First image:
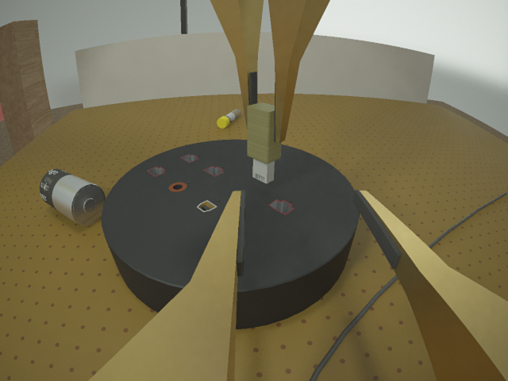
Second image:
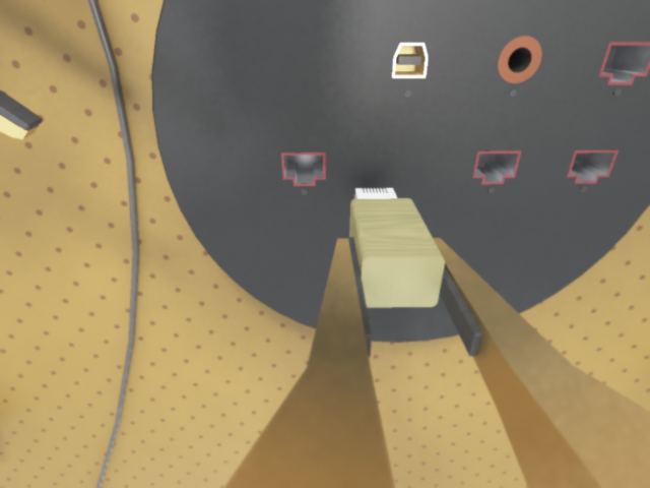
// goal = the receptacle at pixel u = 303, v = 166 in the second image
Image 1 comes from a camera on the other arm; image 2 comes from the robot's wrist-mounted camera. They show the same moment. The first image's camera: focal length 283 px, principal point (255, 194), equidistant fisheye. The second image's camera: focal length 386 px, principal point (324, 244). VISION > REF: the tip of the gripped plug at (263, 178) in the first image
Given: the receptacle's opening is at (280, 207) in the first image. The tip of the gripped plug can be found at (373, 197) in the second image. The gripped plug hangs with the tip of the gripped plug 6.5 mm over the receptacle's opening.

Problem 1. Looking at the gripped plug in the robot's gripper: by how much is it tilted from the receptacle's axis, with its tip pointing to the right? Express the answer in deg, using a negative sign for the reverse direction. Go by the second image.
-0.1
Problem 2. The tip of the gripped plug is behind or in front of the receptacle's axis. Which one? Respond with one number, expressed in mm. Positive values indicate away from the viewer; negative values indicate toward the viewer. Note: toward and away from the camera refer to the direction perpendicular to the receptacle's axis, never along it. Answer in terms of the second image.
11
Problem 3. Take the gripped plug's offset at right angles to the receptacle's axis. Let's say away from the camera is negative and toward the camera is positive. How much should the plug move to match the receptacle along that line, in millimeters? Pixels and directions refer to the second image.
+11 mm
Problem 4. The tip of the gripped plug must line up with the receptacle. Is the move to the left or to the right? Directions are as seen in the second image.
left
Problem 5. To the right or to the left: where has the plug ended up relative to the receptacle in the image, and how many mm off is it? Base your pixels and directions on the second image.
To the right, 21 mm
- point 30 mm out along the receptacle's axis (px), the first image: (284, 159)
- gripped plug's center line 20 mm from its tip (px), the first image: (264, 149)
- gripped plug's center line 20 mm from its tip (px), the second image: (382, 226)
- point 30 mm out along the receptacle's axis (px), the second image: (299, 204)
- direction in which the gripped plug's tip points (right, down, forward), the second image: [-0.02, -0.49, 0.87]
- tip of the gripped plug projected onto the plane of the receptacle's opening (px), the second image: (370, 190)
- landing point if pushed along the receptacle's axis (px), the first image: (262, 187)
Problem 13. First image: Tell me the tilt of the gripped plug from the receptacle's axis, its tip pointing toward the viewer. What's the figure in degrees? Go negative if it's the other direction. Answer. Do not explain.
0.1
